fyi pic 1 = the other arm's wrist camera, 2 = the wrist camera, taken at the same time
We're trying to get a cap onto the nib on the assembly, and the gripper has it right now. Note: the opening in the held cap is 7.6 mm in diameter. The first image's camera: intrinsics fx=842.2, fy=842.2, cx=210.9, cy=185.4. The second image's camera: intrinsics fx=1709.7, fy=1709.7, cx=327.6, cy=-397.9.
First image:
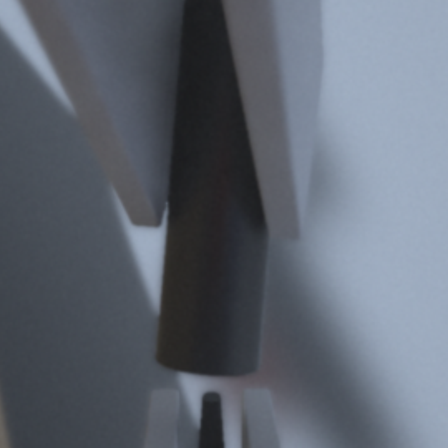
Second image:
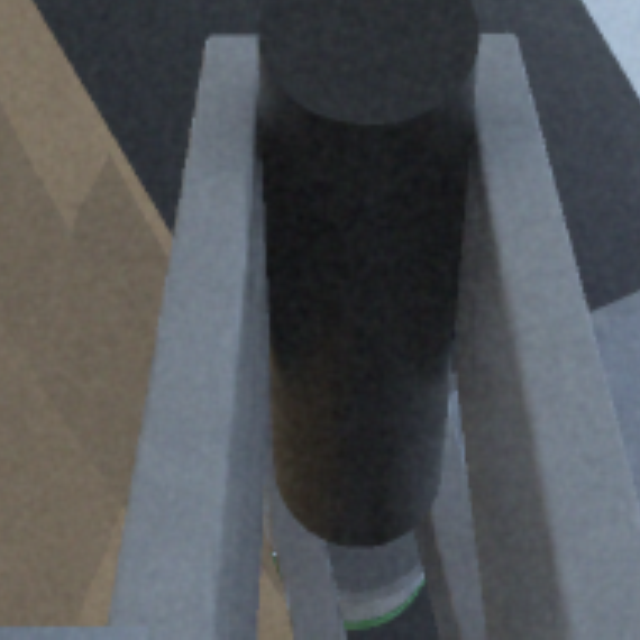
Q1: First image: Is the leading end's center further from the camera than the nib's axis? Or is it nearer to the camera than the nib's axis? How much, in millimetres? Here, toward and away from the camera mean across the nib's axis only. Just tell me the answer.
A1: Nearer, 1.4 mm
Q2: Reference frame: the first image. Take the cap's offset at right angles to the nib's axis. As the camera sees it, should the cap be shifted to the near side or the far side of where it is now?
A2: the far side
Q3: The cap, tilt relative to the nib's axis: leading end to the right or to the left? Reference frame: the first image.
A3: Left
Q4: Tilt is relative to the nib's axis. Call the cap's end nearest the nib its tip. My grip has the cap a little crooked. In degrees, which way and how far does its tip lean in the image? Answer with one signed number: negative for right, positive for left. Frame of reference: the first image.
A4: 4.6°
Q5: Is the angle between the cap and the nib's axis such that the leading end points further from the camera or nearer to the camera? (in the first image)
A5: Nearer
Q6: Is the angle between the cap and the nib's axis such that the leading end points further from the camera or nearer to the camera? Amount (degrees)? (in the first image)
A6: Nearer, 18.8°
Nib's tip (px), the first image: (211, 396)
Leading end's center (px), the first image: (207, 365)
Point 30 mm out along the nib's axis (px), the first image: (212, 88)
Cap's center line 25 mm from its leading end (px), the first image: (229, 97)
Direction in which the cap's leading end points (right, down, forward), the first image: [-0.08, 1.00, 0.00]
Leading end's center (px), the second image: (358, 462)
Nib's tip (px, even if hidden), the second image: (358, 443)
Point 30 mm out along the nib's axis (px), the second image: (364, 355)
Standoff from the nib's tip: 4.2 mm
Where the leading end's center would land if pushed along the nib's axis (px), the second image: (357, 470)
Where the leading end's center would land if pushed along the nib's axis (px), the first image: (207, 404)
